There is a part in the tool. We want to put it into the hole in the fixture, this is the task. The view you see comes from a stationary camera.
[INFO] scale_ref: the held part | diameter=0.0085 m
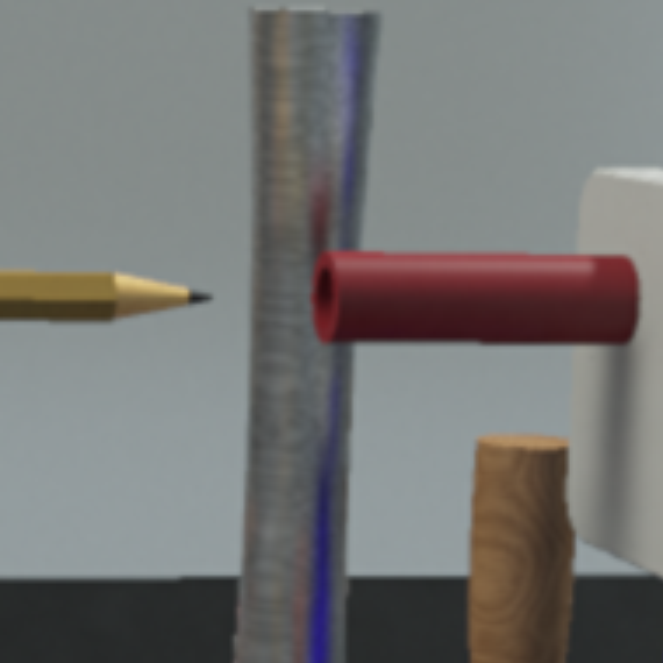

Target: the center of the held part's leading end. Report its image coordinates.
(212, 297)

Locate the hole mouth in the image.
(324, 297)

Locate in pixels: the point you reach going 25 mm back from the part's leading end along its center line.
(54, 296)

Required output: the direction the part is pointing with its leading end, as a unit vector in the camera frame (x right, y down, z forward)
[0.94, 0.02, 0.35]

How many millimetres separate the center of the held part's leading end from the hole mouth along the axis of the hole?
18.4 mm

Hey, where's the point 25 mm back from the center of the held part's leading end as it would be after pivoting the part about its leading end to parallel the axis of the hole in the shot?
(54, 296)

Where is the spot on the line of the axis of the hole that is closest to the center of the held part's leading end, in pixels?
(212, 296)

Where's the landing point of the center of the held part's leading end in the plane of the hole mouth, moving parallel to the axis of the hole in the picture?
(324, 298)
